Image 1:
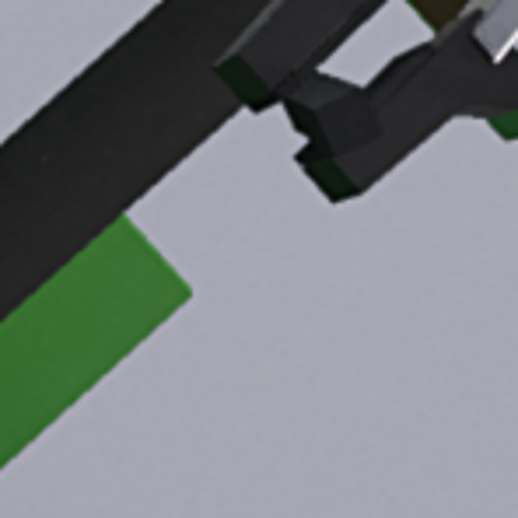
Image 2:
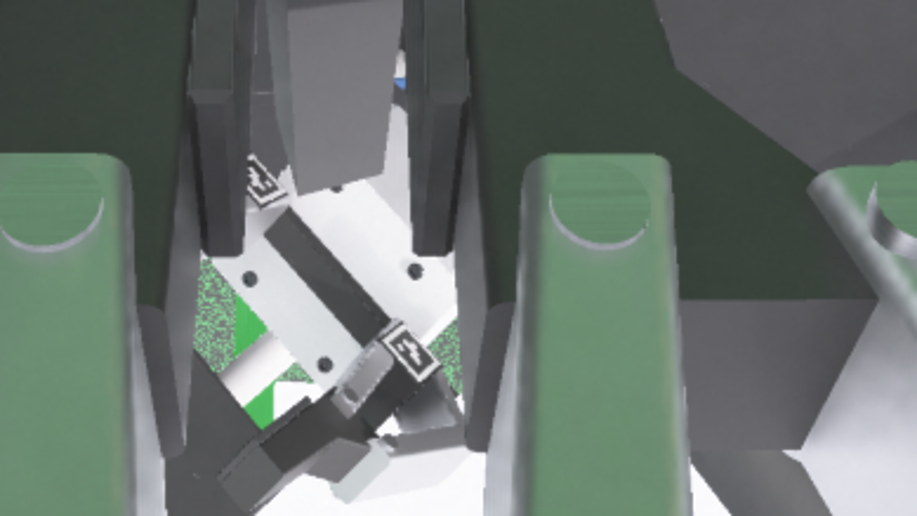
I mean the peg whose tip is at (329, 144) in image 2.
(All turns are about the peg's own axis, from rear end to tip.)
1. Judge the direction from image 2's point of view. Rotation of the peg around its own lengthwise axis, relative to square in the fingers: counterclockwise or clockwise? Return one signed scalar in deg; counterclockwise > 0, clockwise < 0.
16
